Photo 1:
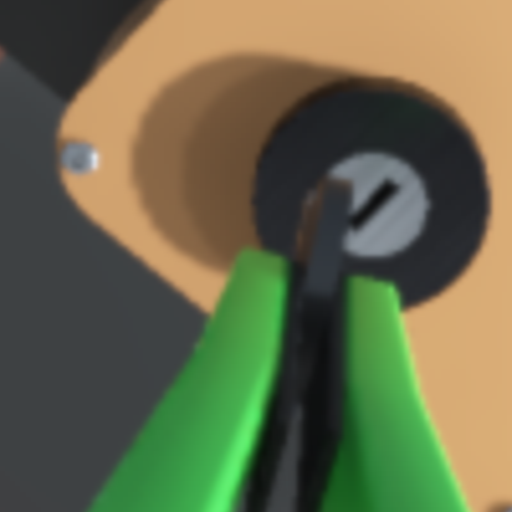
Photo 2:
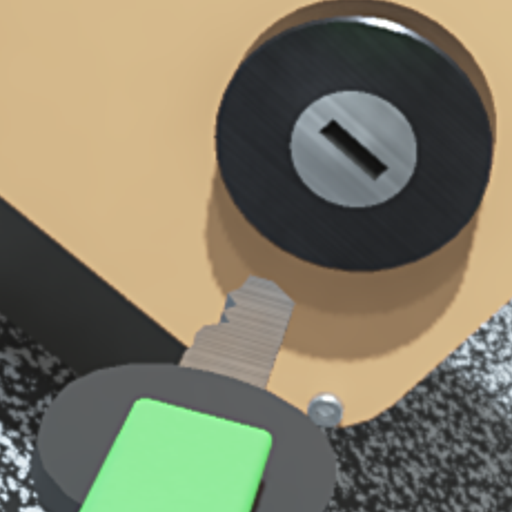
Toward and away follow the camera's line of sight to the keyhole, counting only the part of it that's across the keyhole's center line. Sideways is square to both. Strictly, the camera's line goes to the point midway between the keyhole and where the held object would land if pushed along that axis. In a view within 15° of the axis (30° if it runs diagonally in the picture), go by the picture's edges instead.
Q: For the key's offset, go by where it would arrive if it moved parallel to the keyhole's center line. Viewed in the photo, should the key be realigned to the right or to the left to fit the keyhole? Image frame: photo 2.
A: Right

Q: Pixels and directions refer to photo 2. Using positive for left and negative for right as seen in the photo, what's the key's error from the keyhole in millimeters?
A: +4.3 mm

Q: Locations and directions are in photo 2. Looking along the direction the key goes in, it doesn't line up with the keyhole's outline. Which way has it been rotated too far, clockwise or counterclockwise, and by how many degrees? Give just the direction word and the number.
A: counterclockwise 27

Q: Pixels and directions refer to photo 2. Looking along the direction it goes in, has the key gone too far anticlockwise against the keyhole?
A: Yes

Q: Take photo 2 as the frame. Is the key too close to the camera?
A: No.
